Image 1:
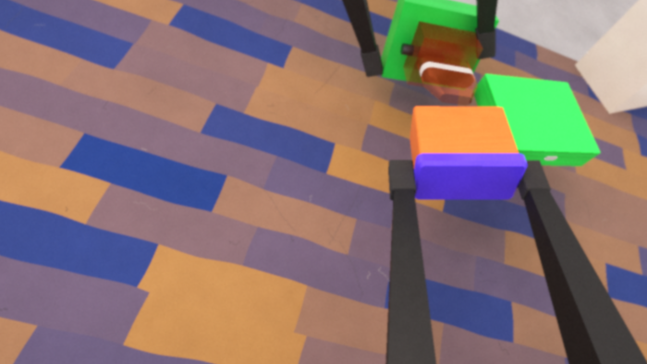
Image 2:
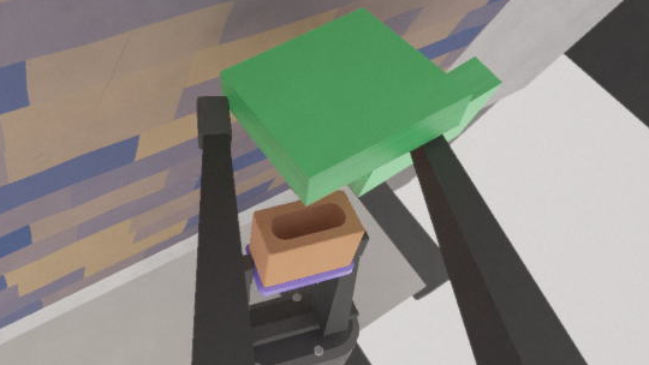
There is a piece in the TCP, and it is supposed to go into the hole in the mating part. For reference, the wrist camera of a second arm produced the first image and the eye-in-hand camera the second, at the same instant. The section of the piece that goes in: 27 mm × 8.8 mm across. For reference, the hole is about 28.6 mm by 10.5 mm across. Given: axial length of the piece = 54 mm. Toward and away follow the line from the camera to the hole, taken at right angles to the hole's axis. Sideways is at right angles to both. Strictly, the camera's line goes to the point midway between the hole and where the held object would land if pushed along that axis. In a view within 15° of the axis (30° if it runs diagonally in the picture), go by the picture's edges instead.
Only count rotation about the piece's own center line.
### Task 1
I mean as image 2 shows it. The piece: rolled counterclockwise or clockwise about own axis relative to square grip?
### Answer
counterclockwise
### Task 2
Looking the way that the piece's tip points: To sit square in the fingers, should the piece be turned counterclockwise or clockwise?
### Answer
clockwise
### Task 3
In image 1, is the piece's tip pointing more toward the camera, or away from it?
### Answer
toward
